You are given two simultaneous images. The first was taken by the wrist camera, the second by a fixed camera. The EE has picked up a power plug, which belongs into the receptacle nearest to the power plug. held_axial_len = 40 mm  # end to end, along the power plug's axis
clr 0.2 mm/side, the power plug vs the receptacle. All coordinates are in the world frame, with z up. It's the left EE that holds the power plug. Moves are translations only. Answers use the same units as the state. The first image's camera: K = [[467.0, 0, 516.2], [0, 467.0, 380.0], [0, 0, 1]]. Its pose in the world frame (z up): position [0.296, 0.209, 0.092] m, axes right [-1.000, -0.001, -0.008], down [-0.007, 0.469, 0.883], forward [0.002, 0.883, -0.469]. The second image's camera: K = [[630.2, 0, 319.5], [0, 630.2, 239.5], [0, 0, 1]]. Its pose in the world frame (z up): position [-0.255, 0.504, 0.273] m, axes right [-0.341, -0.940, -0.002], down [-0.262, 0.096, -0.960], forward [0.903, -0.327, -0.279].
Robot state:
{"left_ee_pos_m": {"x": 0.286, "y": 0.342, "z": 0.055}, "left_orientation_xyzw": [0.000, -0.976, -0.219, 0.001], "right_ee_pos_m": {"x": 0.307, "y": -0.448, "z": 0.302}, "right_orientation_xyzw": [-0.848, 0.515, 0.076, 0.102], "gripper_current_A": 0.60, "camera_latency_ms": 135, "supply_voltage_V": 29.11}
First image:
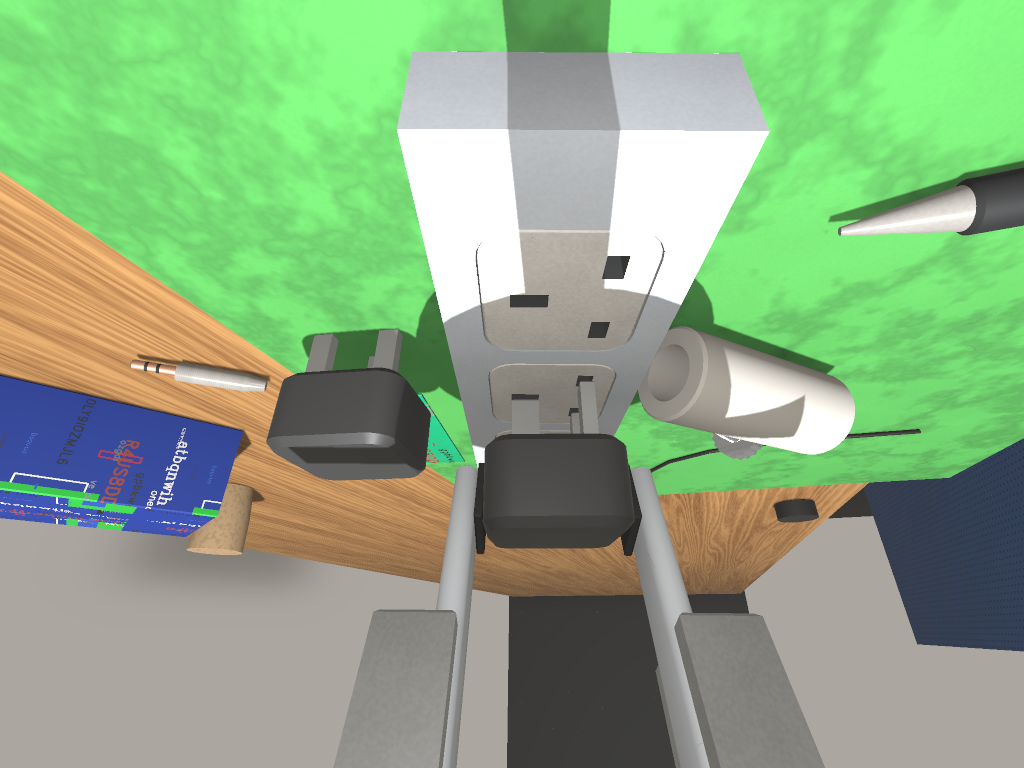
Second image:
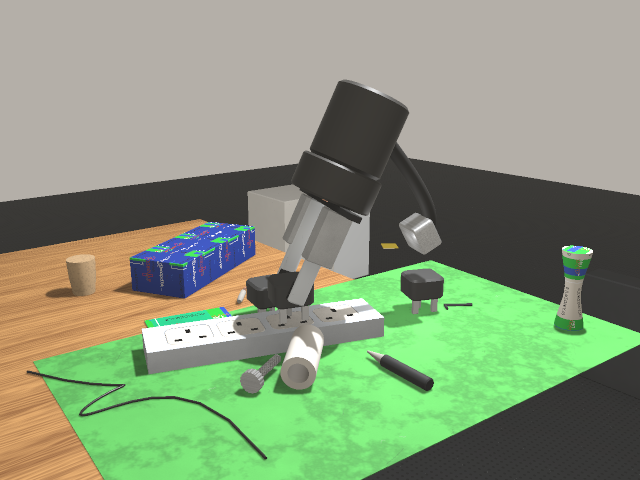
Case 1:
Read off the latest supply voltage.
29.11 V
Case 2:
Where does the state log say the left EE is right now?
{"x": 0.286, "y": 0.342, "z": 0.055}
